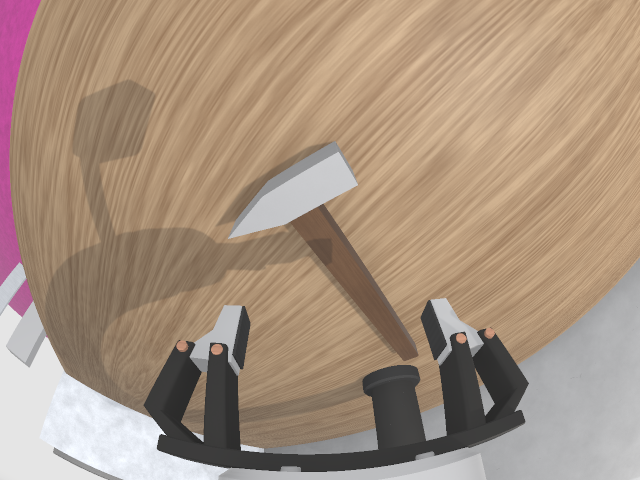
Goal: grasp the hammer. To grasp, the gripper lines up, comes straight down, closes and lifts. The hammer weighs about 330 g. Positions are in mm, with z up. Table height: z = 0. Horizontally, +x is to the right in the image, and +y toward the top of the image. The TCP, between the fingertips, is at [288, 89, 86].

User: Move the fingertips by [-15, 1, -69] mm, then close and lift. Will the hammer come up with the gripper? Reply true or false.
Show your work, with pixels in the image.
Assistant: Open fingertips: [244, 226] and [367, 224]
Their height above the table: 16 mm
Way in: a finger hits the hammer at [242, 235].
Answer: false
